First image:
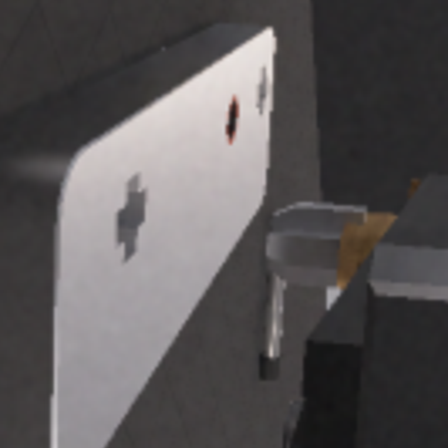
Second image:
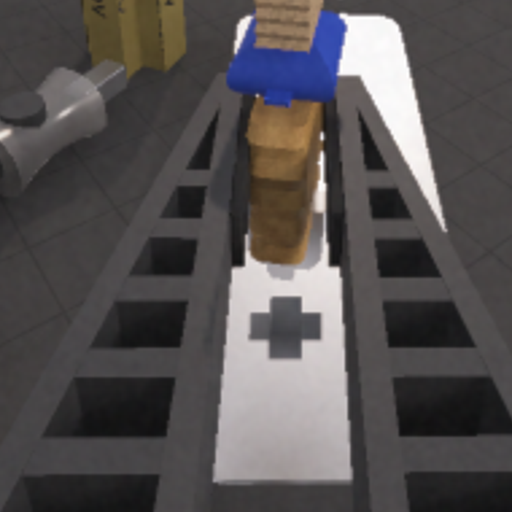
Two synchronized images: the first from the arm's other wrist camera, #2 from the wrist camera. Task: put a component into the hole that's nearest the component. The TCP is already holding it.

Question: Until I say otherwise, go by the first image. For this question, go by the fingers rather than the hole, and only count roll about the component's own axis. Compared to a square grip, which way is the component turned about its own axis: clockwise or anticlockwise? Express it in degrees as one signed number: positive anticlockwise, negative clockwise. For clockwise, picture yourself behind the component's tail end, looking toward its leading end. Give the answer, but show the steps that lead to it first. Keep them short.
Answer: Across its leading end, its midline runs from (269,267) to (274,214)
Square in the fingers, that would run from (270,265) to (273,215)
So it's rolled about 9° clockwise
Answer: -9

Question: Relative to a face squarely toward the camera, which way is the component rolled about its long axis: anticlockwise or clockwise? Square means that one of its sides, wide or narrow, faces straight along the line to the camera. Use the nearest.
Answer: anticlockwise

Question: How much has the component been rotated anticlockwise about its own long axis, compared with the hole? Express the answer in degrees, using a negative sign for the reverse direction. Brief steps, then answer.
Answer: Across its leading end, its midline runs from (269,267) to (274,214)
Matched to the hole, that would run from (270,265) to (273,215)
So it's rolled about 9° clockwise
Answer: -9

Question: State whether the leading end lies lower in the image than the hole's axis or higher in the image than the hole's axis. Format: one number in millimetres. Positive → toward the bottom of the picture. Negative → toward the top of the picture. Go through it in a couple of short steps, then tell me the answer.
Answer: Leading end at (271,240), hole at (131,217)
Gap along the axis ≈ 27.8 mm
Pushed straight in, it lands at (120,227)
Its miss has a component of 11.3 px toward the bottom of the picture
Scale that way ≈ 5.46 px/mm
Offset = 11.3 / 5.46 = 2.1 mm
Answer: 2.1

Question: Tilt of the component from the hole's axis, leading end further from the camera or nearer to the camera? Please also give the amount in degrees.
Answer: 0°

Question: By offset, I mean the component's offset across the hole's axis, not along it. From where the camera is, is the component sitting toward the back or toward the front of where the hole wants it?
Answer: front
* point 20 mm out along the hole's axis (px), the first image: (236,226)
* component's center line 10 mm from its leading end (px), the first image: (325,245)
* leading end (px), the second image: (286,259)
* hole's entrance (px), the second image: (285,326)
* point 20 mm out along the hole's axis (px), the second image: (286,264)
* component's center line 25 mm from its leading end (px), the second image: (288,163)
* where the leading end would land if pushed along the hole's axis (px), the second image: (285,349)

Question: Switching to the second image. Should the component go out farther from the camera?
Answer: Yes

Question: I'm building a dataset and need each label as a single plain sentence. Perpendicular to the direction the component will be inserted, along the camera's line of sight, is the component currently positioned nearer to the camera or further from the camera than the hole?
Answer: It is positioned nearer to the camera.
